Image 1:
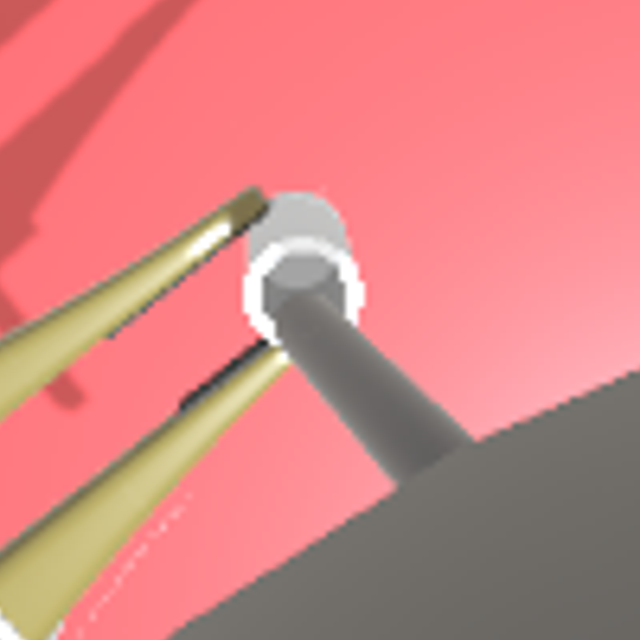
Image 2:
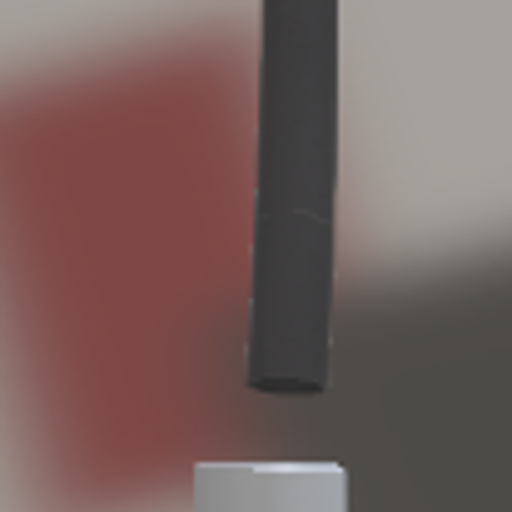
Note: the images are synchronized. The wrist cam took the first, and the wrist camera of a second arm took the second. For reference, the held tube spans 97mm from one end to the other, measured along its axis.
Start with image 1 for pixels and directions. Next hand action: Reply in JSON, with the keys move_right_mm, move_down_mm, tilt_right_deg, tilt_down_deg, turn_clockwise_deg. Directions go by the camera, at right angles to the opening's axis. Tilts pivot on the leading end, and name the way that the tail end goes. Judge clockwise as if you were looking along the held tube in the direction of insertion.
{"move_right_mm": -0.1, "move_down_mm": -2.1, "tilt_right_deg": -10, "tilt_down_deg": 2, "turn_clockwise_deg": 0}
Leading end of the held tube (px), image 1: (305, 325)
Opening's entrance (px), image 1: (303, 295)
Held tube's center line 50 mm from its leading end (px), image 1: (401, 427)
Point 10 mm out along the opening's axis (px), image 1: (305, 313)
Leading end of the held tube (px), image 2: (287, 386)
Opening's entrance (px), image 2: (269, 464)
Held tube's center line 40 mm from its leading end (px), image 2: (299, 49)
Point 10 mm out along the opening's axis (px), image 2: (269, 370)
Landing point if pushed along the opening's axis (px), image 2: (287, 465)
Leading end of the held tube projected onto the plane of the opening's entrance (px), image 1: (303, 310)
